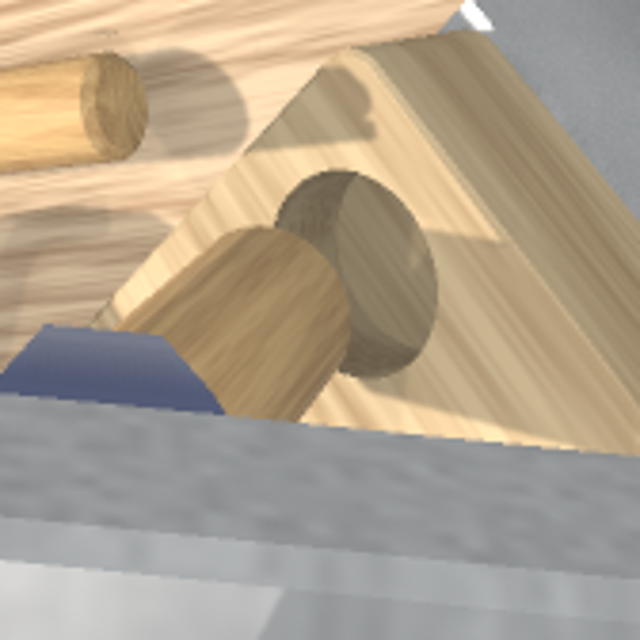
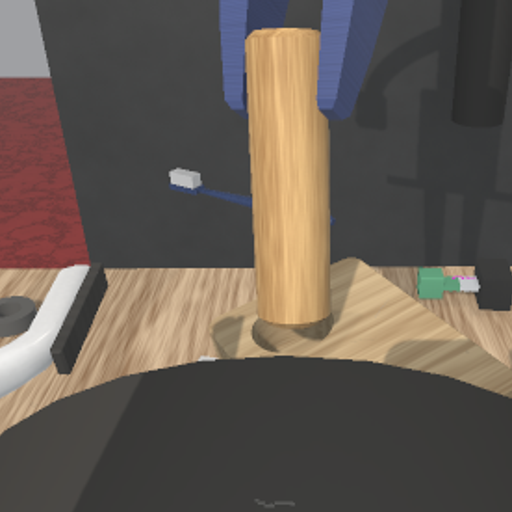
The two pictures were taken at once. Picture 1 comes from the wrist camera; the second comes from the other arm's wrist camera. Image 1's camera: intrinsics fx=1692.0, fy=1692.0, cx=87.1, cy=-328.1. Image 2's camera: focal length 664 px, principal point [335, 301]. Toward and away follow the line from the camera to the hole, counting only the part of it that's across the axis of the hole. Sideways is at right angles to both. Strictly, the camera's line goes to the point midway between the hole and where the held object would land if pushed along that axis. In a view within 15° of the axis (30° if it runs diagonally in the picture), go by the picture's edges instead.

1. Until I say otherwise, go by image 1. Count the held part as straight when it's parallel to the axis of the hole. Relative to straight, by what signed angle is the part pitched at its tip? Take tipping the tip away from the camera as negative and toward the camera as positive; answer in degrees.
-17°
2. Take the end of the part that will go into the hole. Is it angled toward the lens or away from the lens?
Away from the lens
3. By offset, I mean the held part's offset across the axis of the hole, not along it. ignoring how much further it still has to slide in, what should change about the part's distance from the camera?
make it closer
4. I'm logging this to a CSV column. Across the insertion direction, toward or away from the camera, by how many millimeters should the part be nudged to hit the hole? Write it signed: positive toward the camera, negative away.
6.9
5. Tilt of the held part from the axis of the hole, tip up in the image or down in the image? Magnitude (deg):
11° up
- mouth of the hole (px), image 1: [350, 273]
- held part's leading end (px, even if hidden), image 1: [273, 306]
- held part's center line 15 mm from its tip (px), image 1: [232, 349]
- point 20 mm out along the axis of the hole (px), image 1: [245, 308]
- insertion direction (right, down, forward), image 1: [0.68, 0.07, 0.73]
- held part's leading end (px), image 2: [294, 319]
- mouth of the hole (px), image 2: [292, 325]
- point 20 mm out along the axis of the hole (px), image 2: [279, 265]
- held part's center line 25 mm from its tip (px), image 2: [291, 226]
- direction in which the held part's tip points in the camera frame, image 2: [0.01, 0.96, 0.30]
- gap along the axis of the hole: 0.0070 m
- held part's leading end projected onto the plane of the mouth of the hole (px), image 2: [298, 339]
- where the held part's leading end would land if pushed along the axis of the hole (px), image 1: [308, 294]
